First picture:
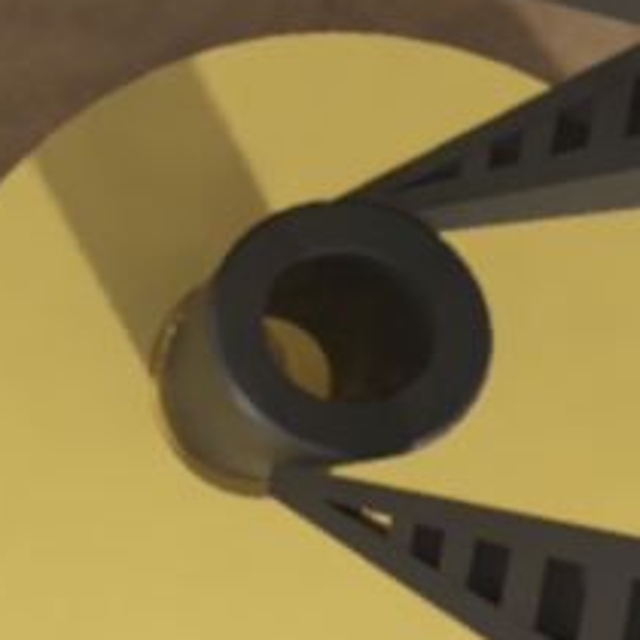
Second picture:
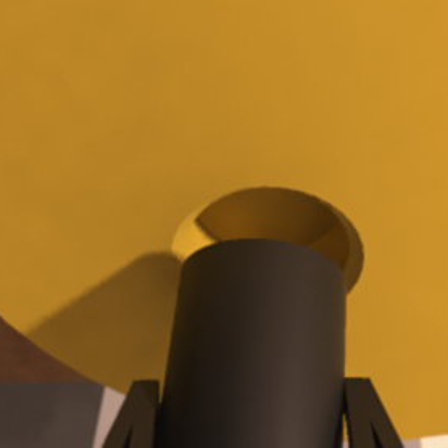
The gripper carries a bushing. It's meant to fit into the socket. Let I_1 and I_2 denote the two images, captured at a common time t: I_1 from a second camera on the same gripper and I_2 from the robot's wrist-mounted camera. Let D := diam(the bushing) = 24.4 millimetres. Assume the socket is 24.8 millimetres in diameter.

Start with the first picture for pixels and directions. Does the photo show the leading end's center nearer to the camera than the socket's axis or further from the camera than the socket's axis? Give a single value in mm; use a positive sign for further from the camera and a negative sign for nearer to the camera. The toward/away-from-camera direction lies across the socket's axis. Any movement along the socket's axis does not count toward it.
-1

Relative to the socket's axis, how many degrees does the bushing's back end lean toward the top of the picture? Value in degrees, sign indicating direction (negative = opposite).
8

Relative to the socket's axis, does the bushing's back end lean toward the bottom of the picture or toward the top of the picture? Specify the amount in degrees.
8° up

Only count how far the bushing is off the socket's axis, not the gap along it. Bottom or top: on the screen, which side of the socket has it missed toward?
top

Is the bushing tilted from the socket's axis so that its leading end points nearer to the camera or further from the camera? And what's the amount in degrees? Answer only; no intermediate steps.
14° further

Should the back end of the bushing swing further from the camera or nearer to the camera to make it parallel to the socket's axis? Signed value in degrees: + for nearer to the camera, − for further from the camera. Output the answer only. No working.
-14

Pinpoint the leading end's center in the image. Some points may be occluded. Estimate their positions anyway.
[266, 376]

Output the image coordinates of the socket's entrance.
[257, 382]

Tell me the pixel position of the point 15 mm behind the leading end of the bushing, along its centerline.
[302, 353]

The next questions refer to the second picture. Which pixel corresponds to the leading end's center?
[263, 280]

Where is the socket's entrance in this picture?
[267, 259]

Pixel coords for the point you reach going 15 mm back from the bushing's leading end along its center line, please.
[254, 381]

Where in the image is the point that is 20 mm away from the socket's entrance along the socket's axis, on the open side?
[264, 371]

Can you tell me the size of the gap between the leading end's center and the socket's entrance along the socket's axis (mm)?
3

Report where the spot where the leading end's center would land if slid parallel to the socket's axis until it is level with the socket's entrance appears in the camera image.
[263, 263]

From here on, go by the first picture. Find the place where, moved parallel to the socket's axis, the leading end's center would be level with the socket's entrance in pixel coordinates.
[252, 377]

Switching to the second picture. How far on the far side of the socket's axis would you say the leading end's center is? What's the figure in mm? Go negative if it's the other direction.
1

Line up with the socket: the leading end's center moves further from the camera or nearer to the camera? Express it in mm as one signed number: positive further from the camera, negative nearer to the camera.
-1

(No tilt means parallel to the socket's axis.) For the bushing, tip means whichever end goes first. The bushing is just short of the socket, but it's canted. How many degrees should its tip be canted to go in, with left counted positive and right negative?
+3°

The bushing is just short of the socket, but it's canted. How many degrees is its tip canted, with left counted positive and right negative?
-3°

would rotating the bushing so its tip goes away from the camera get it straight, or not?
yes

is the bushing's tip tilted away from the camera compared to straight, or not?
no
